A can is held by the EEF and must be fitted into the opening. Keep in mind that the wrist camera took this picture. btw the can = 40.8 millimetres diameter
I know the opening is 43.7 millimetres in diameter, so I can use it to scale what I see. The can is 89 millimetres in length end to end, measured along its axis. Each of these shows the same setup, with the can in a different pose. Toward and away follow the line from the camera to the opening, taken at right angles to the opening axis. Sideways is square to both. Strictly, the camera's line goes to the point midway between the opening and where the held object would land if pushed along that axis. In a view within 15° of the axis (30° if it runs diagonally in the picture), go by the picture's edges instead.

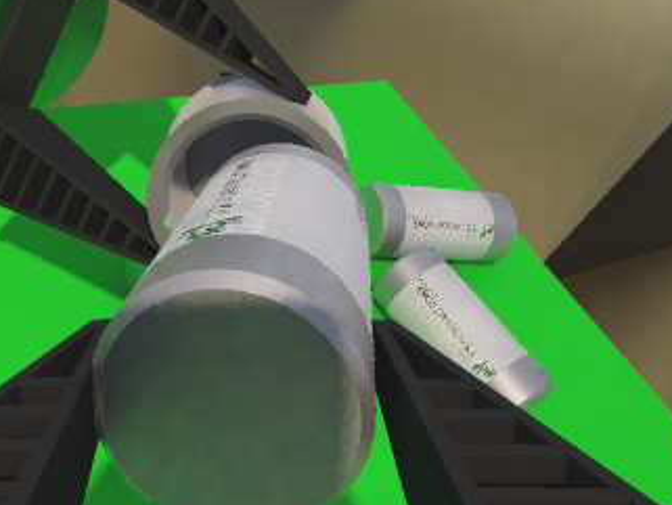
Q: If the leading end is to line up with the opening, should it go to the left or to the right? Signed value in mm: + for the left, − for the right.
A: 8.5

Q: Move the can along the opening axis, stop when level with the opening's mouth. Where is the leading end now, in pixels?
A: (281, 203)

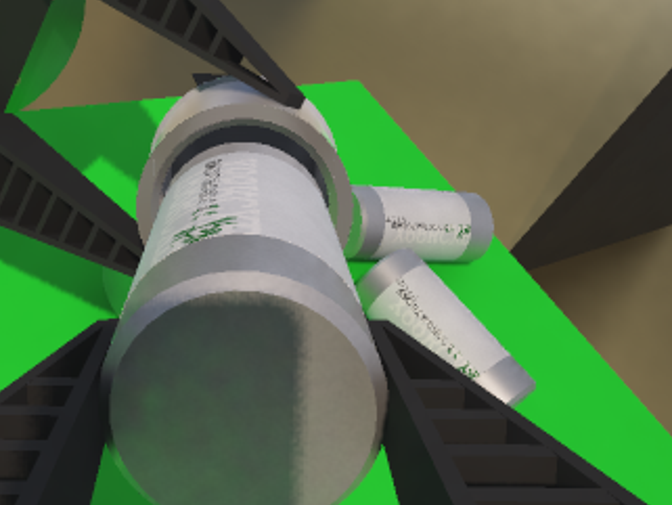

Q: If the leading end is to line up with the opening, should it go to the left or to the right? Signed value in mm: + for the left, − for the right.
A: -0.2

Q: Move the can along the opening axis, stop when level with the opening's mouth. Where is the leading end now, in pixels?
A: (242, 211)

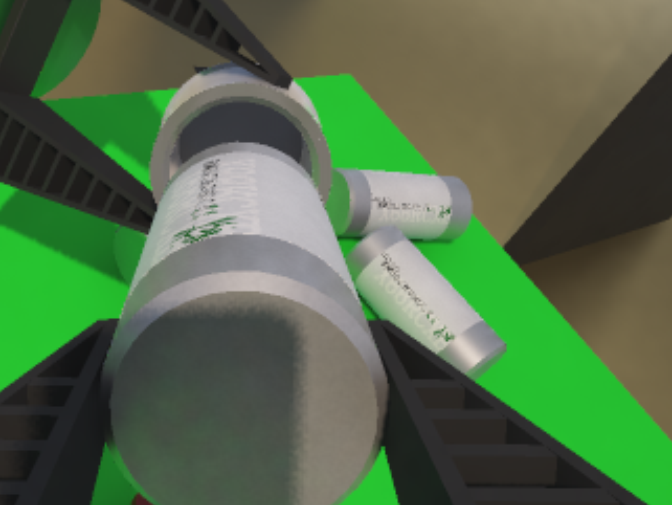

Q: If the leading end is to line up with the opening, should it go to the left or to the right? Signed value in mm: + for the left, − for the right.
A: 0.0

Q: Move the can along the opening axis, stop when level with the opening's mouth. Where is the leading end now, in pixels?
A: (240, 173)

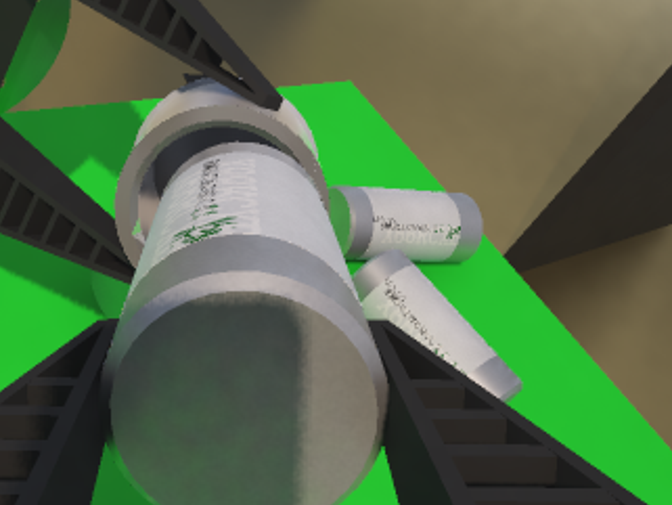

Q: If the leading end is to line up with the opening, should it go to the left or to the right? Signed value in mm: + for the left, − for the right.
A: 5.0

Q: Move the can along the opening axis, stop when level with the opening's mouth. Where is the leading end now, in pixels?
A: (240, 210)

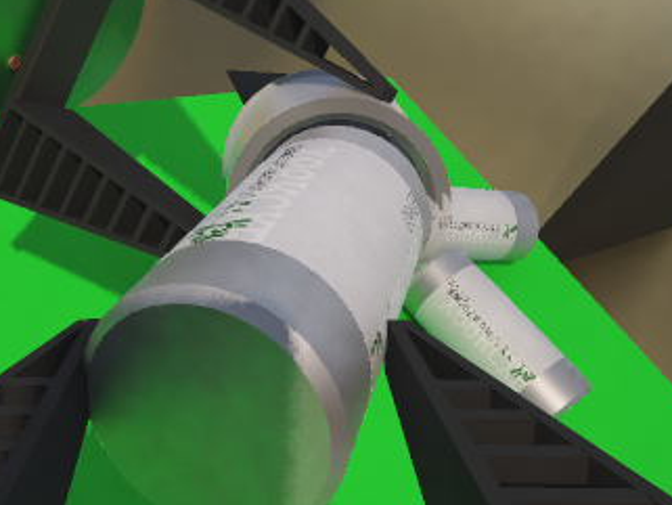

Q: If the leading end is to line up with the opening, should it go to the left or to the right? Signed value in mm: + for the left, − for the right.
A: 1.1

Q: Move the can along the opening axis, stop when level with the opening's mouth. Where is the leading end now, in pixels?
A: (337, 198)

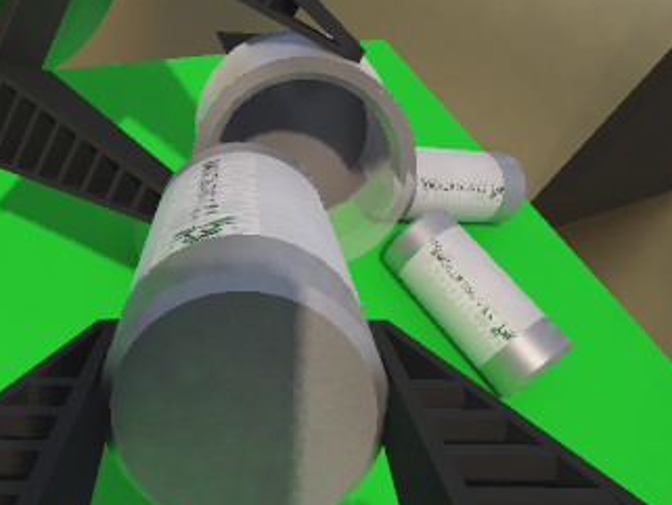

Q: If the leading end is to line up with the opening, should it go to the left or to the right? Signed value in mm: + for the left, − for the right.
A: -16.6

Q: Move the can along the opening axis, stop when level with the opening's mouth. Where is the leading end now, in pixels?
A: (241, 213)

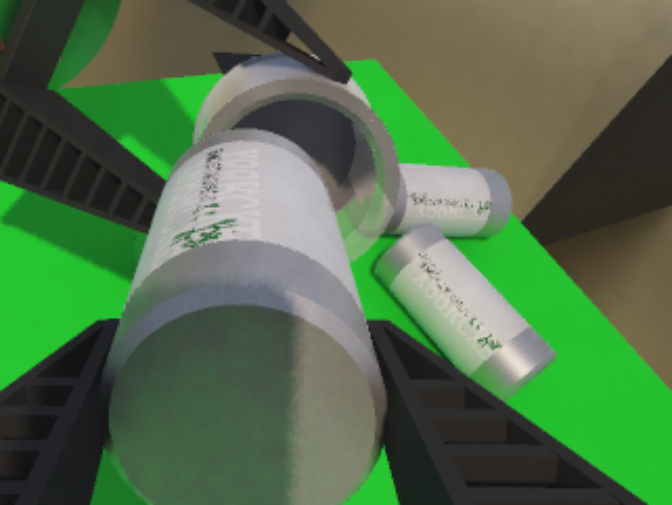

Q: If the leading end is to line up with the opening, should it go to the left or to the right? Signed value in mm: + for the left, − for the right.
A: -13.2

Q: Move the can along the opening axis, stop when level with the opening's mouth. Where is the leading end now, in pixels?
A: (244, 186)

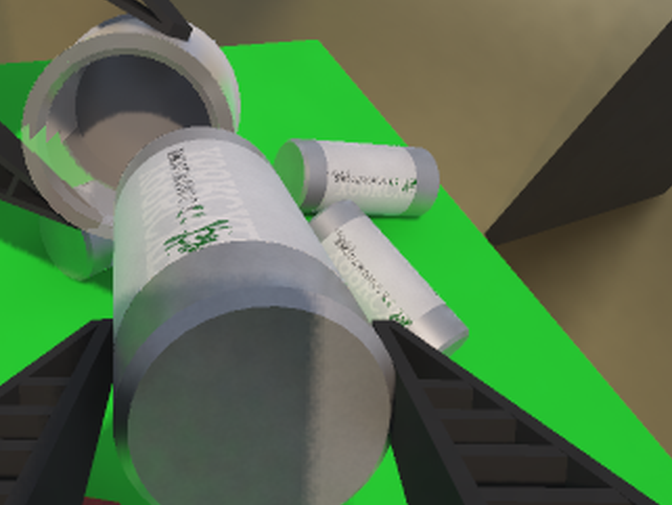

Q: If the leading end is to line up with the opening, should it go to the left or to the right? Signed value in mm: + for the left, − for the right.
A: 21.9

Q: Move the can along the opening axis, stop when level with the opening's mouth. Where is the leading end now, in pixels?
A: (200, 188)
